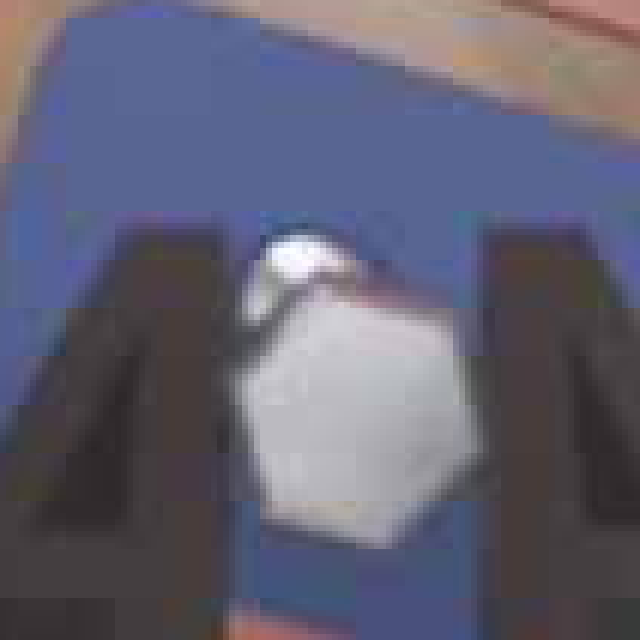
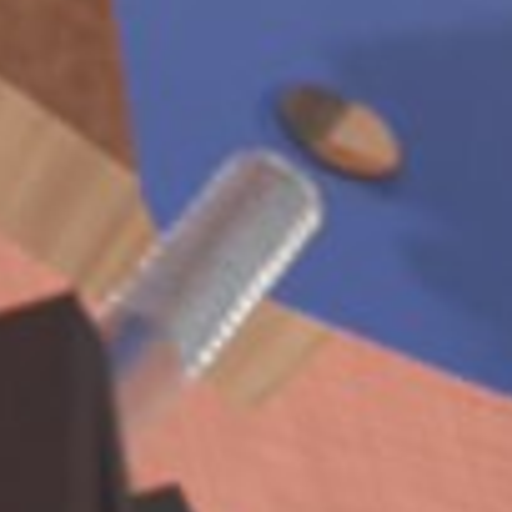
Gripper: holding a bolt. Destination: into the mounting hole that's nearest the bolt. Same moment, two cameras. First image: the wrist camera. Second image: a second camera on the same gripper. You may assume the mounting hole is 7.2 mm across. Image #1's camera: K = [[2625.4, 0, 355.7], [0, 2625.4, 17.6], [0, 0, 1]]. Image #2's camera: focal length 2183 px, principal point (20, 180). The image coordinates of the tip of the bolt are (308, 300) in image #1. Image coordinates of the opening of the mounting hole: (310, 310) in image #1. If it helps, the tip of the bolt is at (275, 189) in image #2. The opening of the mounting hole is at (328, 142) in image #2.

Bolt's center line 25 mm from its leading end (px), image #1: (353, 403)
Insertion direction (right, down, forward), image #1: [0.00, -0.07, 1.00]
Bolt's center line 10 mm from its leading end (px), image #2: (174, 310)
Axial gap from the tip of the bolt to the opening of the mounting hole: 4 mm
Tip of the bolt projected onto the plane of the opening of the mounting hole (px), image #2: (309, 140)
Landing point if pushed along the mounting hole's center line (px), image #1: (309, 286)
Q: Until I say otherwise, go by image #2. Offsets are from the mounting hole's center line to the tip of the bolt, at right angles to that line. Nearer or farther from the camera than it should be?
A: farther
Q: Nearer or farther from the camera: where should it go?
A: nearer
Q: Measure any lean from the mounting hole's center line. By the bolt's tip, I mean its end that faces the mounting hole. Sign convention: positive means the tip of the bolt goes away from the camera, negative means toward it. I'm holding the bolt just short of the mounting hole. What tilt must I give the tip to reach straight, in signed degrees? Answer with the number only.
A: -3
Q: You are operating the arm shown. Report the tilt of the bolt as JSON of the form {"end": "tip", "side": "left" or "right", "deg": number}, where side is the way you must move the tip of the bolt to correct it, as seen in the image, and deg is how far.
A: {"end": "tip", "side": "left", "deg": 4}
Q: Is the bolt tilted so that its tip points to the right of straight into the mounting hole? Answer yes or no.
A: yes
